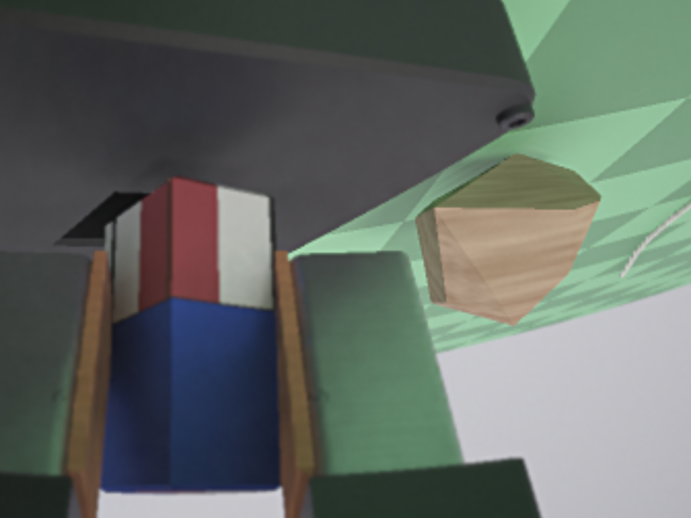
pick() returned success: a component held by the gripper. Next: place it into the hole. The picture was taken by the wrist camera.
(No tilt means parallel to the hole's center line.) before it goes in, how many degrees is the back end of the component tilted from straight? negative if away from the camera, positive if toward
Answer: +4°

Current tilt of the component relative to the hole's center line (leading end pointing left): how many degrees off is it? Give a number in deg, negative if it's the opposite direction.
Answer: -8

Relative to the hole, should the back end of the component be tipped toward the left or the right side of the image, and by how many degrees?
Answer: Toward the right side, 8 degrees

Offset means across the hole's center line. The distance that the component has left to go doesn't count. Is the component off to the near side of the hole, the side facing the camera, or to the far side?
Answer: near

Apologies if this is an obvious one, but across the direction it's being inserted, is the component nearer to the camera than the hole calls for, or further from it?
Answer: nearer

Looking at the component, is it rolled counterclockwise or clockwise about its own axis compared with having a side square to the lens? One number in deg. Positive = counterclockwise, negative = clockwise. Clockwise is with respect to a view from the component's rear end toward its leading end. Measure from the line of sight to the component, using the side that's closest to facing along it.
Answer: -29

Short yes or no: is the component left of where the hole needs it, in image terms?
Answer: No

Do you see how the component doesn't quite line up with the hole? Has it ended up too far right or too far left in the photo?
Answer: It's ended up too far right.

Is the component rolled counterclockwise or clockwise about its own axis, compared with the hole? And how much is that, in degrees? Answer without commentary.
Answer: Clockwise, 1 deg

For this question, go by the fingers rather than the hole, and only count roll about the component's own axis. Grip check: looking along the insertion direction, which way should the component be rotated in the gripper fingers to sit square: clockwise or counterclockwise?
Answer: Counterclockwise

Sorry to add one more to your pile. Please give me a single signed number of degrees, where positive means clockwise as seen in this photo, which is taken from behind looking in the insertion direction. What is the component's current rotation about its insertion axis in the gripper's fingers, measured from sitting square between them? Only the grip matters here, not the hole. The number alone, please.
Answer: 29

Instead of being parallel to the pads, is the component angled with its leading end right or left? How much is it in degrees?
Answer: 0 deg

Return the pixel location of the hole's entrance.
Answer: (143, 222)

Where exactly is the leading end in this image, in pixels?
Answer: (186, 208)

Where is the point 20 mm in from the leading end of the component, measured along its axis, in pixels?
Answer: (186, 394)

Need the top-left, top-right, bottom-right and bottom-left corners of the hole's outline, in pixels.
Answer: (59, 244), (118, 194), (235, 198), (164, 245)

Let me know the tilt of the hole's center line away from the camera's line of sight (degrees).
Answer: 73 deg

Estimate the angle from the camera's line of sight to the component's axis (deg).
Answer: 69 deg

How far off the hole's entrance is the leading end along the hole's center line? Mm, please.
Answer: 4 mm

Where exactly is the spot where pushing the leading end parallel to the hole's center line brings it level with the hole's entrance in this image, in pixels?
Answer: (181, 173)

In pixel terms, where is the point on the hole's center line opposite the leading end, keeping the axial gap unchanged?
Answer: (147, 252)
